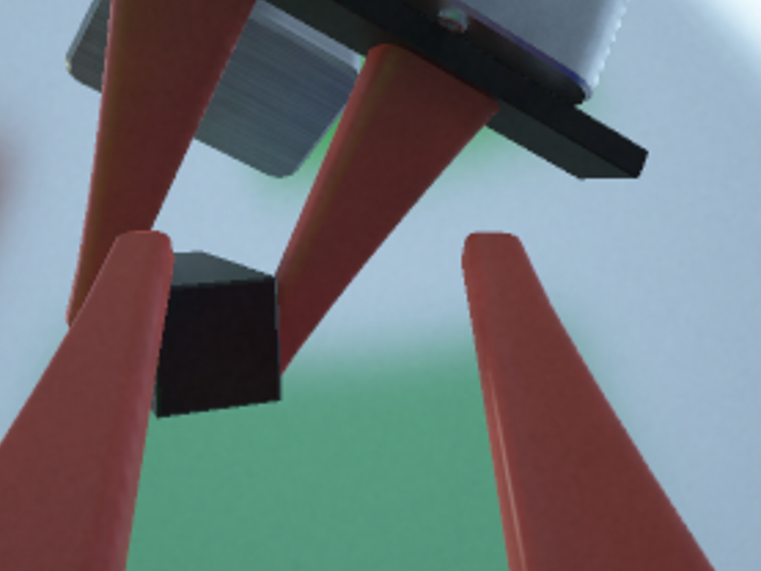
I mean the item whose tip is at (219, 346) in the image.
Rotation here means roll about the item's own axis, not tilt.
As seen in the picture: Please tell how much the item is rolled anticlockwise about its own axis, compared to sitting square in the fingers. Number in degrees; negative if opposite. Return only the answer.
27
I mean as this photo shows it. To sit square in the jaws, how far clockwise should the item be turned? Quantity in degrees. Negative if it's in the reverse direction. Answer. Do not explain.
27
